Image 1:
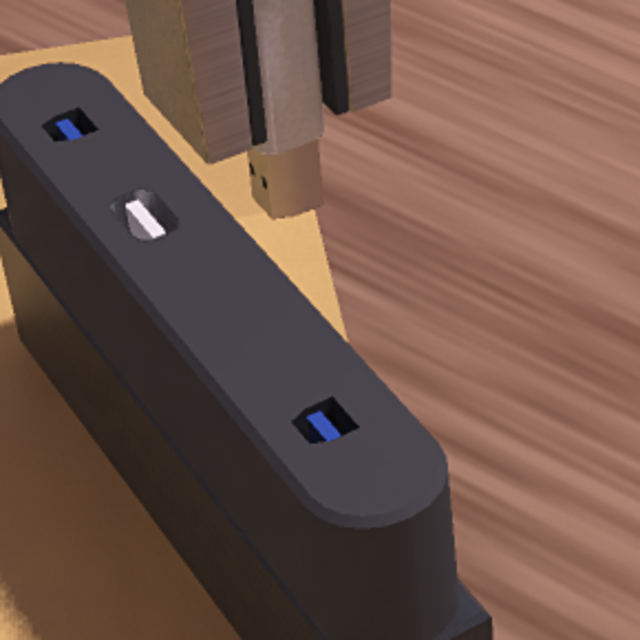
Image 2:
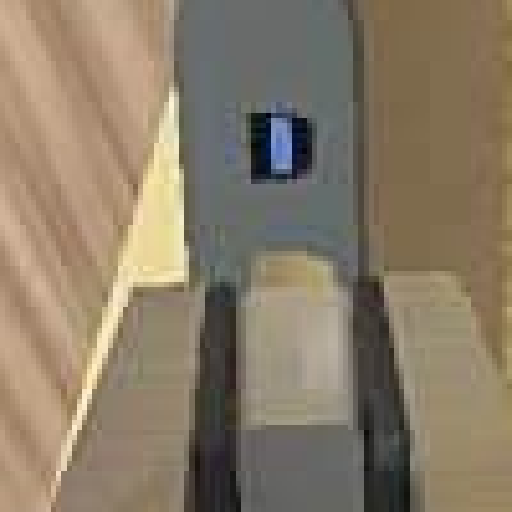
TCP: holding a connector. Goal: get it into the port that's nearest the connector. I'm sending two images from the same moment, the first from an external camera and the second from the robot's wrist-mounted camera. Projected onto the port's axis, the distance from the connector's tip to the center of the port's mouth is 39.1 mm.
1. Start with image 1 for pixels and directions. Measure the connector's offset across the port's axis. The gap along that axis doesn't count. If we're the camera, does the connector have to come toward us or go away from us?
toward us
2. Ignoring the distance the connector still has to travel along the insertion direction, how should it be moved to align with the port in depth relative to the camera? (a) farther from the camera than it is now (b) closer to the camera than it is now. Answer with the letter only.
b
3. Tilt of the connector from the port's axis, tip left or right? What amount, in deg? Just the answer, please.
1 deg left
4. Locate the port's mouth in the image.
(323, 422)
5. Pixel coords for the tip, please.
(286, 200)
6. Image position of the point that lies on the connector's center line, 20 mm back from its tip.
(273, 80)
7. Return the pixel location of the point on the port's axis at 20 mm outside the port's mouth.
(309, 318)
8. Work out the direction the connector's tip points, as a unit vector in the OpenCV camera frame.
[-0.03, 0.80, 0.60]
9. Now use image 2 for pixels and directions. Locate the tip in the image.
(294, 291)
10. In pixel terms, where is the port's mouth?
(281, 147)
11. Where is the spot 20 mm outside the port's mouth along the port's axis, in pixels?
(287, 200)
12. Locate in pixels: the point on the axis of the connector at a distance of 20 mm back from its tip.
(297, 377)
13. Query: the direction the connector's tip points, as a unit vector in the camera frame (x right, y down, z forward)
[-0.02, -0.36, 0.93]
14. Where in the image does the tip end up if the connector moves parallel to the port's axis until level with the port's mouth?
(281, 170)
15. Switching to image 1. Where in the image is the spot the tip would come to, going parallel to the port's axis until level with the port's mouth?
(314, 411)
